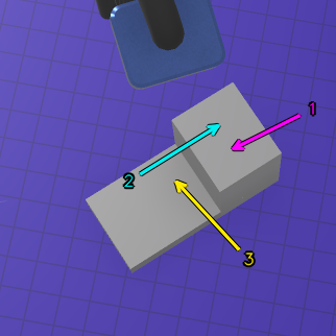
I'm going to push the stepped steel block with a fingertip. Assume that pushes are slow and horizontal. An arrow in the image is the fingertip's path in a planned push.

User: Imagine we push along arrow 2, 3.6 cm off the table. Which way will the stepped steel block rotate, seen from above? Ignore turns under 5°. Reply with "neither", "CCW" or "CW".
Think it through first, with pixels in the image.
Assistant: The push goes from [141, 173] to [217, 125].
In the image, it goes mostly right.
The center of mass is at [208, 165]. Projected to the push's height, it's at [208, 160].
The push's line passes above the center of mass.
Pushing right, above the center of mass, turns it clockwise.
Answer: CW
